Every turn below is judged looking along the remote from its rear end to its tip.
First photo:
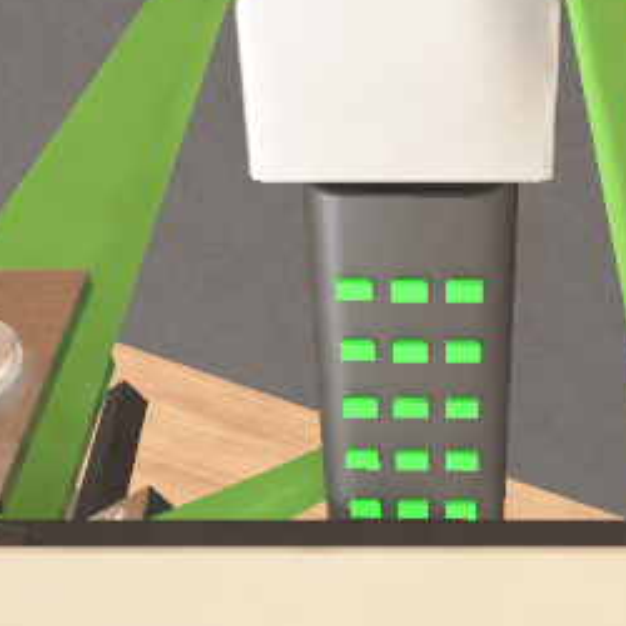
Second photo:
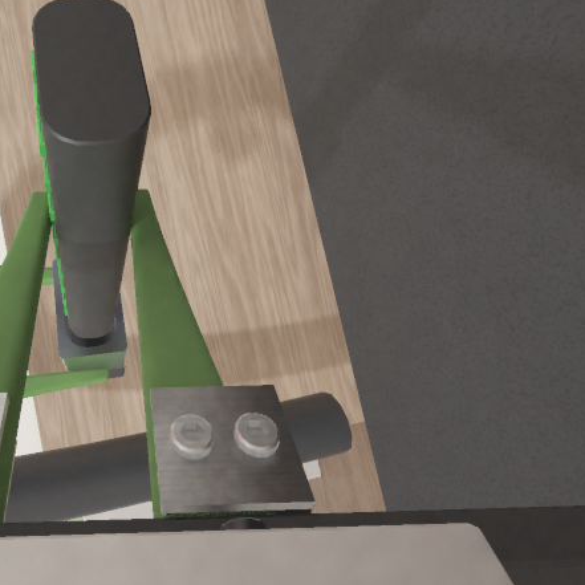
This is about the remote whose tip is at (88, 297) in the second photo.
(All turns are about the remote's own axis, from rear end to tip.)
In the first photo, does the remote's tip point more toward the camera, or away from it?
Toward
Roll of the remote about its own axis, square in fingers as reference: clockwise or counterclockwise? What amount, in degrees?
Counterclockwise, 6 deg
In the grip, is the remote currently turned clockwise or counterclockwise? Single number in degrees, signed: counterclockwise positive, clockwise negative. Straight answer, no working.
6
